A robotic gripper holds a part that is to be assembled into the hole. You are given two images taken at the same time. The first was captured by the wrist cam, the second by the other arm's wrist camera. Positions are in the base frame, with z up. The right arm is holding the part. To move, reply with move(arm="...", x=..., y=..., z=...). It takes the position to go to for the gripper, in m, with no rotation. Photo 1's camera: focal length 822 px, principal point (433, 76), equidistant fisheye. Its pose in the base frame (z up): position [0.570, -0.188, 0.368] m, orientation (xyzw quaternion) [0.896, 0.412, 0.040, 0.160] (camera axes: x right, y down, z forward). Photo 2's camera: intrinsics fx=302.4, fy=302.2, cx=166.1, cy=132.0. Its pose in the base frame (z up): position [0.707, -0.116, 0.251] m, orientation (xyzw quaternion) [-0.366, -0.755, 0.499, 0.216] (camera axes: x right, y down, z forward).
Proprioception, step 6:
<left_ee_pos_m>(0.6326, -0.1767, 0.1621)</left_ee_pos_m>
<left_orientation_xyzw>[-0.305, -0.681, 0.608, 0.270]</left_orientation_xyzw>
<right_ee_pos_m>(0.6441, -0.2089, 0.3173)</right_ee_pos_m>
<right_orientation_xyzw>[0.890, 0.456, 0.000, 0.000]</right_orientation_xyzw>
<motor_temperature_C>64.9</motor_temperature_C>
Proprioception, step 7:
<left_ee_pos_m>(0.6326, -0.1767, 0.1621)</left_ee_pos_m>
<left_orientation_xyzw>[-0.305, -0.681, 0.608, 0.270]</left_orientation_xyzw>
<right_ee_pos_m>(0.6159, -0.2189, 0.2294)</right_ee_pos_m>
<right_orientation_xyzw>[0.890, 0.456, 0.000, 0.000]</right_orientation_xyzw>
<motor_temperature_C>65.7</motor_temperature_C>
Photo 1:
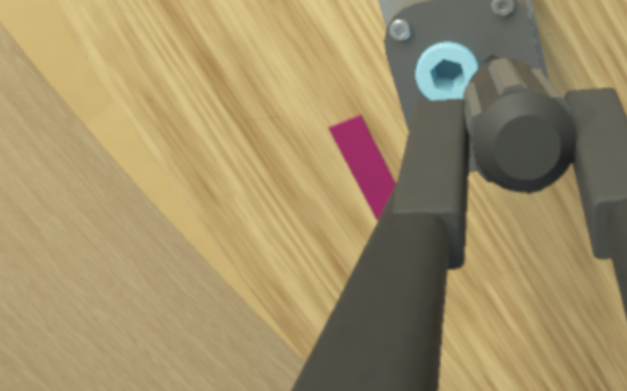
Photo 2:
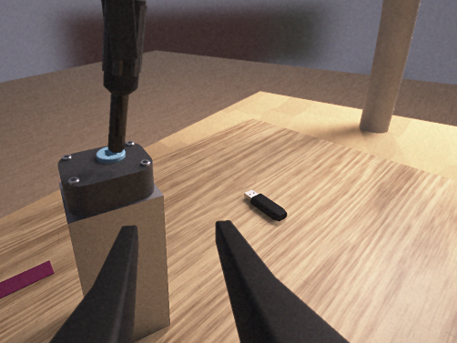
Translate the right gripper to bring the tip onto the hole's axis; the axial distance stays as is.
move(arm="right", x=0.6113, y=-0.2298, z=0.2294)

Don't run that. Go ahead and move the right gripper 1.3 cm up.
move(arm="right", x=0.6159, y=-0.2189, z=0.2424)

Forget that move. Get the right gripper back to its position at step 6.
move(arm="right", x=0.6441, y=-0.2089, z=0.3173)
